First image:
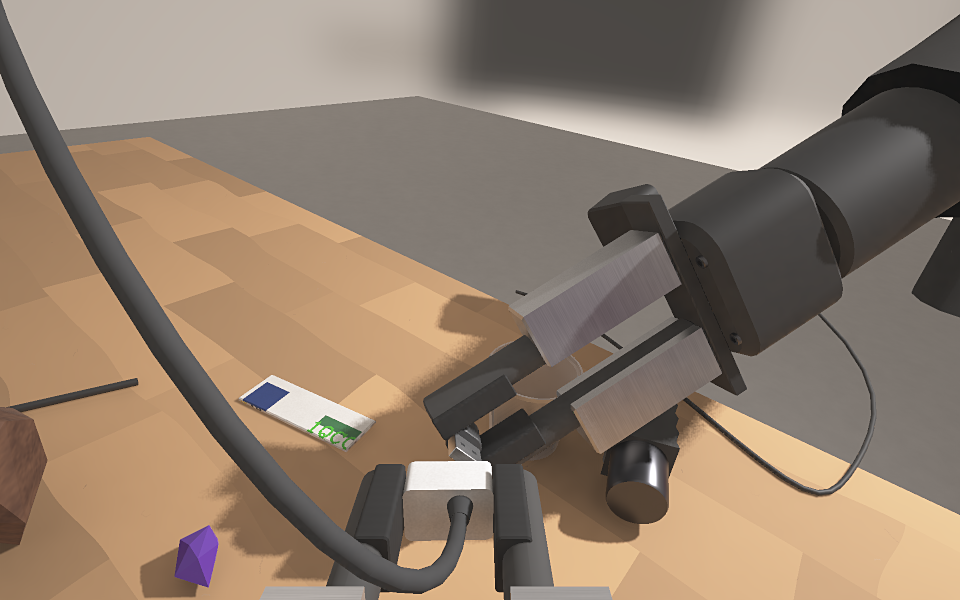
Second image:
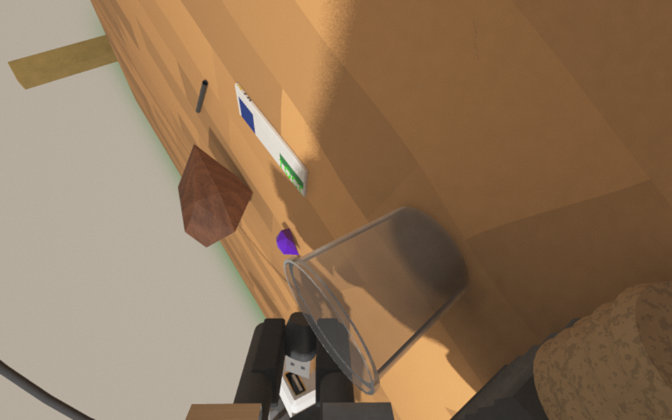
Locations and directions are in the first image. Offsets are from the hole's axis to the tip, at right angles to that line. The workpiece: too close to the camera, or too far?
Too far
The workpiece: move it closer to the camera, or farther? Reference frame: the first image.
Closer
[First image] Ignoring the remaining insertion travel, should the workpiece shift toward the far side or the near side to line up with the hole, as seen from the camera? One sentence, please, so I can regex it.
It should shift toward the near side.
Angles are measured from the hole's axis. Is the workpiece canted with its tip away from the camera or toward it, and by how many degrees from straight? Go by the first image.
Tip toward the camera, 7°
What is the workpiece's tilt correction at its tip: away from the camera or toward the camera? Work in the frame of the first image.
The tip needs 7° away from the camera.
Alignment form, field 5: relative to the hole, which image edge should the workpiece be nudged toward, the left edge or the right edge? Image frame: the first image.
Left edge
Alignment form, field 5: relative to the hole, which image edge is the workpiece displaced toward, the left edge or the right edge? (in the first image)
Right edge
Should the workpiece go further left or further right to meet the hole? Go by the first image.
left
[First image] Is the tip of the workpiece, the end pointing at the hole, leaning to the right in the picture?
Yes
